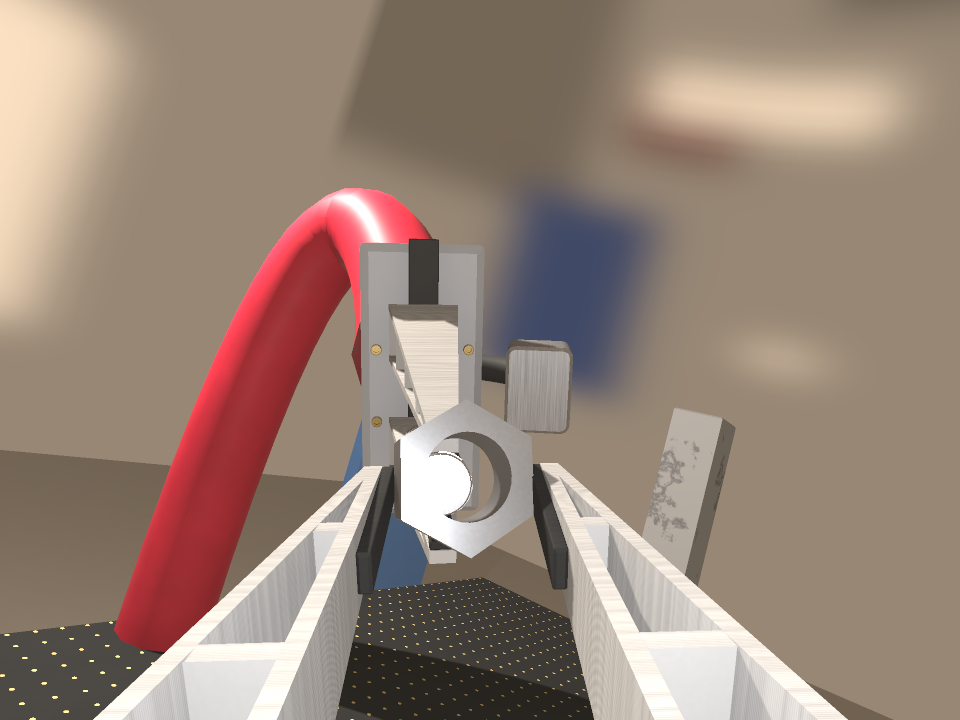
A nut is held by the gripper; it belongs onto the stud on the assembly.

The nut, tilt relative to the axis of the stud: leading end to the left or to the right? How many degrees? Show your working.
Leading end at (455, 478)
10 mm back along its center line: (464, 477)
If it were straight, that would be at (460, 485)
The difference has a component of 4.9 px to the right
At about 5.11 px/mm, that's 4.9 / 5.11 = 1.0 mm
Its back end leans asin(1.0 / 10) = 6° that way, so its leading end points to the left
Answer: left, 6 degrees
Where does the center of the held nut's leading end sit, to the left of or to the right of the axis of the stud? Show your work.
Leading end at (455, 478), stud at (440, 484)
Gap along the axis ≈ 20.4 mm
Pushed straight on, it lands at (447, 467)
Its miss has a component of 6.1 px to the right
Scale that way ≈ 4.09 px/mm
Offset = 6.1 / 4.09 = 1.5 mm
Answer: right
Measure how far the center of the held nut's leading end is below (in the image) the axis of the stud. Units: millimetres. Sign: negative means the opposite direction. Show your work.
Leading end at (455, 478), stud at (440, 484)
Gap along the axis ≈ 20.4 mm
Pushed straight on, it lands at (447, 467)
Its miss has a component of 17.5 px toward the top of the picture
Scale that way ≈ 4.14 px/mm
Offset = 17.5 / 4.14 = 4.2 mm
Answer: -4.2
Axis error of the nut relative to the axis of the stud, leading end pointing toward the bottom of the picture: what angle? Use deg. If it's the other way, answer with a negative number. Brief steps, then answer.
Leading end at (455, 478)
10 mm back along its center line: (464, 477)
If it were straight, that would be at (460, 485)
The difference has a component of 8.5 px toward the top of the picture
At about 5.19 px/mm, that's 8.5 / 5.19 = 1.6 mm
Its back end leans asin(1.6 / 10) = 9° that way, so its leading end points toward the bottom of the picture
Answer: +9
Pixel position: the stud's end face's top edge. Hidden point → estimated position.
(441, 454)
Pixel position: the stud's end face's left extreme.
(411, 485)
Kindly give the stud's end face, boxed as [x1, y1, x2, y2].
[411, 454, 470, 514]
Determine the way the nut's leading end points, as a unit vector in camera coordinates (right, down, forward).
[-0.23, 0.22, 0.95]
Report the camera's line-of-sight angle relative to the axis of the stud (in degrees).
9 degrees
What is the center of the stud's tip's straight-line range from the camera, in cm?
14.9 cm
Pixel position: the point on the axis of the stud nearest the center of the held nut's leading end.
(447, 499)
